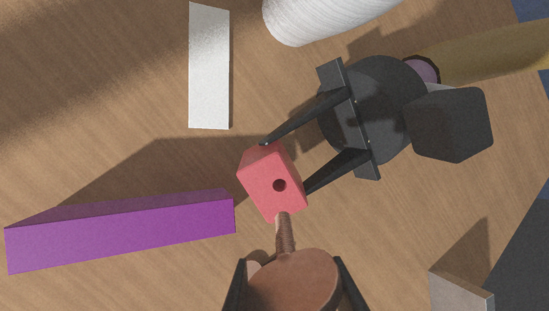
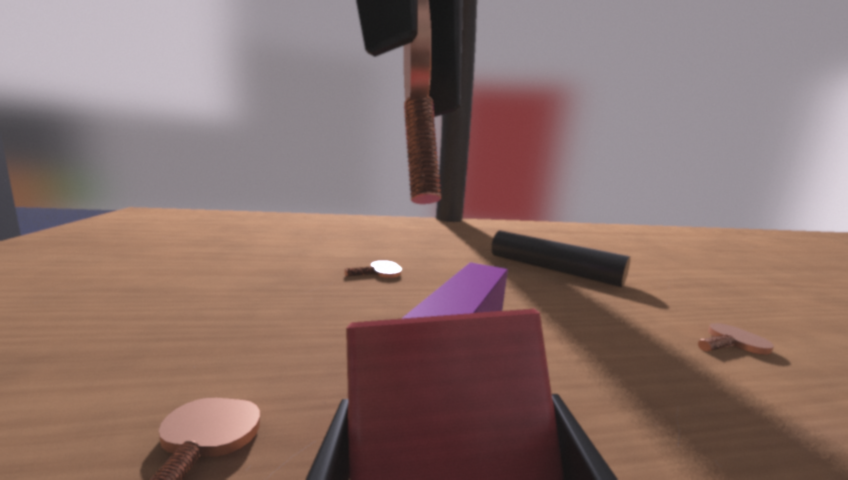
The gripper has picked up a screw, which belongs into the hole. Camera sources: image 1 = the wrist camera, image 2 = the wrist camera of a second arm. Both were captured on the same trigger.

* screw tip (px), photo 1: (282, 217)
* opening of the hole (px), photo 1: (279, 185)
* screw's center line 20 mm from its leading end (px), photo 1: (285, 247)
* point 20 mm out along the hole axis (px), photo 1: (280, 203)
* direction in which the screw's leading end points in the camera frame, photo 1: [-0.01, -0.34, 0.94]
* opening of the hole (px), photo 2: (446, 315)
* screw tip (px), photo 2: (426, 199)
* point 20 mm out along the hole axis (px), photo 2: (439, 231)
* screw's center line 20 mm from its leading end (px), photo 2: (420, 127)
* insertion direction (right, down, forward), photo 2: [0.07, 0.97, -0.22]
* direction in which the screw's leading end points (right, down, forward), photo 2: [0.07, 0.97, -0.22]
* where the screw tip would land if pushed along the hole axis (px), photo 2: (435, 316)
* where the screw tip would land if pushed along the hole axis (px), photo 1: (280, 189)
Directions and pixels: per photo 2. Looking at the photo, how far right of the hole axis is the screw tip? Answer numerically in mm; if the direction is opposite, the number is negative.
-3
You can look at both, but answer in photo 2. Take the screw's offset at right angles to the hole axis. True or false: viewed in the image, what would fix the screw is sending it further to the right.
True
